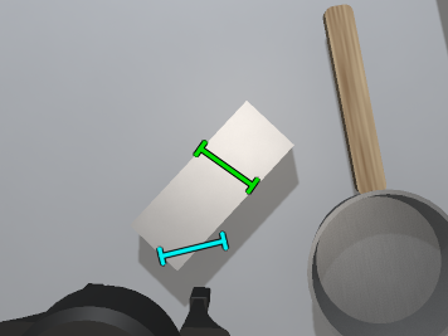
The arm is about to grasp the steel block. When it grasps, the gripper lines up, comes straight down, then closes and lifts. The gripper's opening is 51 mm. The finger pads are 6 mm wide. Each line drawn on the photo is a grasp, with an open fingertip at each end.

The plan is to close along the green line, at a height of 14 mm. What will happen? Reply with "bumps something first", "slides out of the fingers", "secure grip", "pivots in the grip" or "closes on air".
bumps something first
